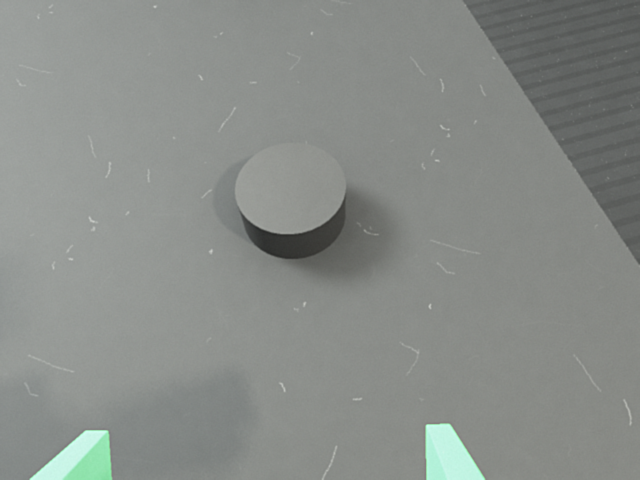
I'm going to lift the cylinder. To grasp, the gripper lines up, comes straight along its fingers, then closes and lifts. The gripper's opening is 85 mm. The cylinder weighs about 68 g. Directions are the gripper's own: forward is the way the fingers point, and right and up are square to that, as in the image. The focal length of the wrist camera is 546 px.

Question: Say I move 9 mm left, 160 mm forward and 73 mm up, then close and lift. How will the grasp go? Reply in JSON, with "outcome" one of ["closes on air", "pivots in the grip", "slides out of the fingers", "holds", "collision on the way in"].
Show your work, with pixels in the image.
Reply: Open fingertips: (204, 194) and (359, 189)
Their height above the table: 20 mm
Way in: clear.
The fingers overlap it by 18 mm from their tips.
Width at the pads: 59 mm
Once gripped, the pads press on it head-on.
Weight: about 68 g
Center of mass: (292, 200)
The pads can hold that.
Answer: {"outcome": "holds"}

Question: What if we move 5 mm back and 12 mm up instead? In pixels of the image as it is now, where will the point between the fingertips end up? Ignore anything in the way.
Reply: (263, 435)

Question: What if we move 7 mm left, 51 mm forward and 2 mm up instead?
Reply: (265, 393)
